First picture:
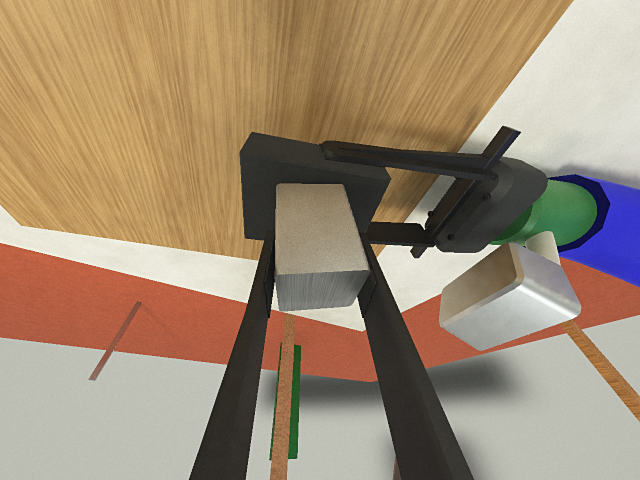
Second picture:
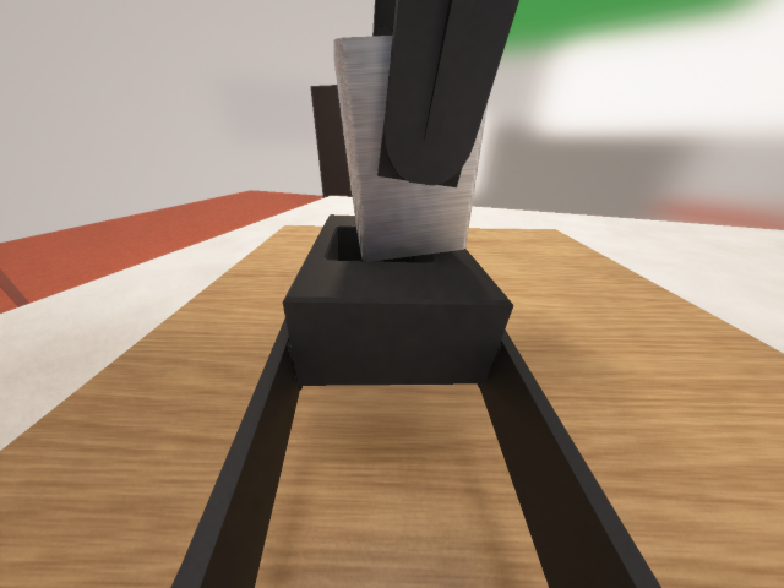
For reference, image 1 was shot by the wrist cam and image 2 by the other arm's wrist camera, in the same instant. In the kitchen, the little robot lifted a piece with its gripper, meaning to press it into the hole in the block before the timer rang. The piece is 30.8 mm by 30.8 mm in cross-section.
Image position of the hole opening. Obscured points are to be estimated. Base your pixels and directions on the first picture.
[305, 218]

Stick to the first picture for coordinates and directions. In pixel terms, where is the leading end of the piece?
[309, 209]

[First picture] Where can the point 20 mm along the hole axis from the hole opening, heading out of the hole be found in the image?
[305, 245]

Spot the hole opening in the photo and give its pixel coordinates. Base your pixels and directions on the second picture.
[378, 241]

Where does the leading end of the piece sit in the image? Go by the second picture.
[404, 233]

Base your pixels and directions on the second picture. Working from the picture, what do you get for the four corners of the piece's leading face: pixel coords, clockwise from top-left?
[355, 221], [435, 212], [468, 248], [362, 262]

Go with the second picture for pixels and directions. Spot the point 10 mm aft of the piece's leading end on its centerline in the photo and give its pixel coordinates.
[404, 202]

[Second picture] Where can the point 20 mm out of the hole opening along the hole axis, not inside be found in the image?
[381, 176]

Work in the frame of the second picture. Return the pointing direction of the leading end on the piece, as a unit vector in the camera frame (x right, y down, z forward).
[0.05, 0.79, 0.61]

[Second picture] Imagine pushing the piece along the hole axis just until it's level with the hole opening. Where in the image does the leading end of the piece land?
[404, 242]

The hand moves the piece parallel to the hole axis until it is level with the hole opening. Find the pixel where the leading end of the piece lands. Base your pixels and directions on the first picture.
[309, 205]

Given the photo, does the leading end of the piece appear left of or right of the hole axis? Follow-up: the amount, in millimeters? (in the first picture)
Right, 1.6 mm

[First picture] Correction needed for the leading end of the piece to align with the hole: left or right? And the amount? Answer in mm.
Left, 1.6 mm

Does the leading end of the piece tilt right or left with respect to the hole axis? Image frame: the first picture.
Left

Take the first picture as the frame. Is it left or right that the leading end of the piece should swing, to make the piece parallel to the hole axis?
Right

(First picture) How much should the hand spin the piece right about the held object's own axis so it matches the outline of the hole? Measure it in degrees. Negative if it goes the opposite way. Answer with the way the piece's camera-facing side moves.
6

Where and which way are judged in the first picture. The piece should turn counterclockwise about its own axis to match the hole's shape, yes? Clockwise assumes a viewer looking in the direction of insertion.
No

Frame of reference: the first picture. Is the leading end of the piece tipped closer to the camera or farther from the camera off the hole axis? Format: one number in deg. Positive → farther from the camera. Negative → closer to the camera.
-7

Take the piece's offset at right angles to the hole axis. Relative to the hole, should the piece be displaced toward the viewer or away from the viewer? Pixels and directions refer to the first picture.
Away from the viewer

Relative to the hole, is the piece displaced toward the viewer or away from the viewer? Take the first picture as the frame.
Toward the viewer
